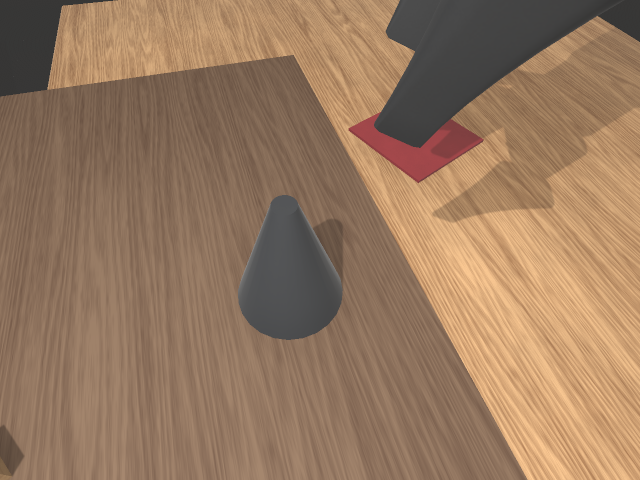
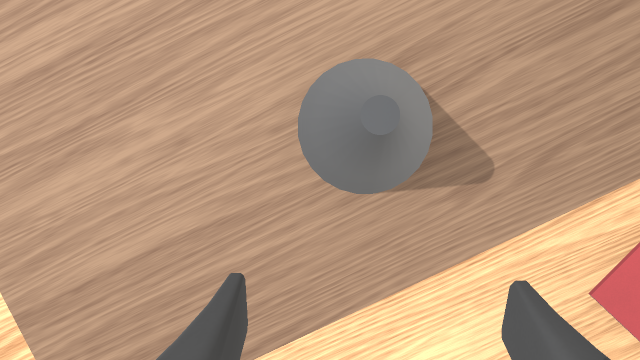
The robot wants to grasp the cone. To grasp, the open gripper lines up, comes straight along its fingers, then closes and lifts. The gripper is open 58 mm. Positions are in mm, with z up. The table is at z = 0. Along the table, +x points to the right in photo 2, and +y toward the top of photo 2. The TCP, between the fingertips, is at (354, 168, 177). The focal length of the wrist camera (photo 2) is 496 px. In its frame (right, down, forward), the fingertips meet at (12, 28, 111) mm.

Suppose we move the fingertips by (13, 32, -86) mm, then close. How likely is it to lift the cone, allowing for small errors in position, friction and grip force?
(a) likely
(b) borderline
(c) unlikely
c

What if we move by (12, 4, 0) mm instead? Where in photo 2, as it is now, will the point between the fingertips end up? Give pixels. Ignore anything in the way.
(428, 288)

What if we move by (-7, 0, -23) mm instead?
(344, 278)
